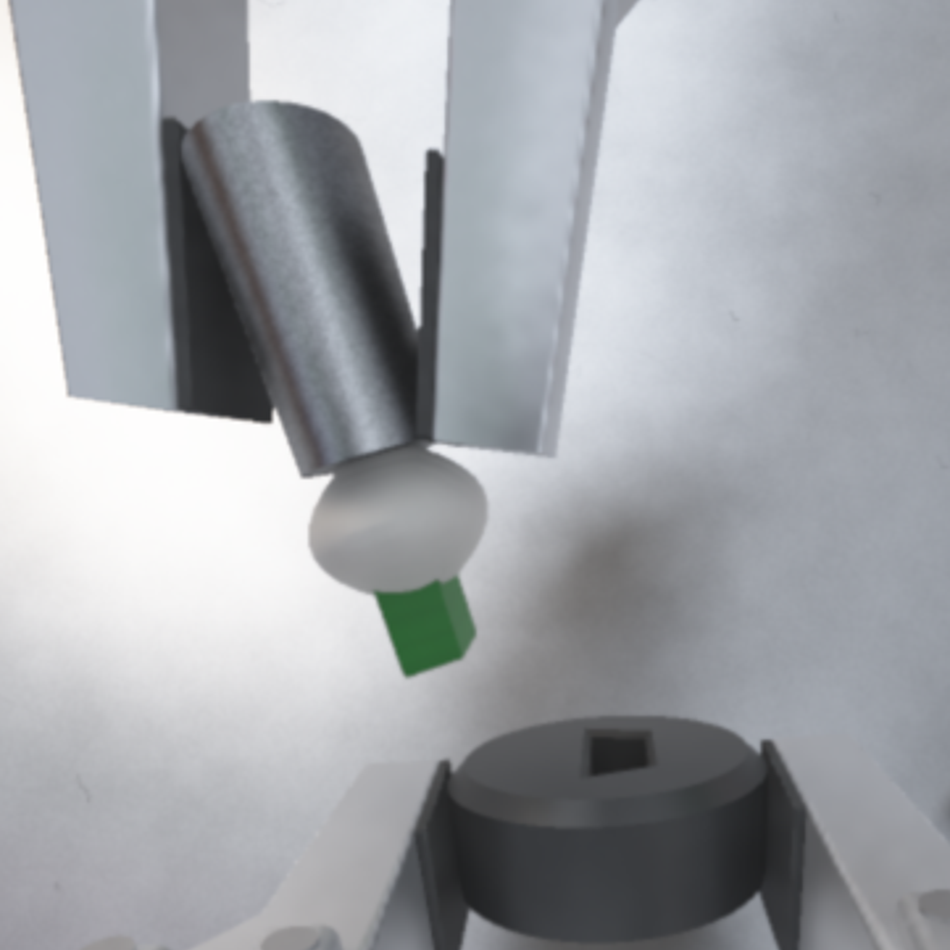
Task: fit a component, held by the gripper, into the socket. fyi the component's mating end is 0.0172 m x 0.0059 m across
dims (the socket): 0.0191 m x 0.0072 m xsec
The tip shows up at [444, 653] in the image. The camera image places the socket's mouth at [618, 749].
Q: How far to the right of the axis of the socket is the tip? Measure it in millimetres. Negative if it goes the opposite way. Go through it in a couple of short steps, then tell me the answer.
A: Tip at [444, 653], socket at [618, 749]
Gap along the axis ≈ 14.9 mm
Pushed straight in, it lands at [461, 787]
Its miss has a component of 158.9 px left
Scale that way ≈ 8.5 px/mm
Offset = 158.9 / 8.5 = 18.7 mm
So: -18.7
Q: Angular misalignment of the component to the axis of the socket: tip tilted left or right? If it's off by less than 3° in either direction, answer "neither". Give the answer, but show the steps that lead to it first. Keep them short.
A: Tip at [444, 653]
30 mm back along its center line: [339, 339]
If it were straight, that would be at [404, 327]
The difference has a component of 66.0 px left
At about 10.84 px/mm, that's 66.0 / 10.84 = 6.1 mm
Its back end leans asin(6.1 / 30) = 12° that way, so its tip points right
So: Right
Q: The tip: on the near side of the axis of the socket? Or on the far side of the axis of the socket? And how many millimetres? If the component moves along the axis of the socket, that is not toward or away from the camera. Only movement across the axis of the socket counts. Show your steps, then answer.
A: Tip at [444, 653], socket at [618, 749]
Gap along the axis ≈ 14.9 mm
Pushed straight in, it lands at [461, 787]
Its miss has a component of 25.3 px to the near side
Scale that way ≈ 2.54 px/mm
Offset = 25.3 / 2.54 = 10.0 mm
So: 10.0 mm to the near side
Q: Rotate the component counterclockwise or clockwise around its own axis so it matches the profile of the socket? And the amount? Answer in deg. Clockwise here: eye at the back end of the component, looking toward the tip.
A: 1° clockwise
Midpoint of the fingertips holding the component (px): [337, 431]
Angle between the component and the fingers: 22°
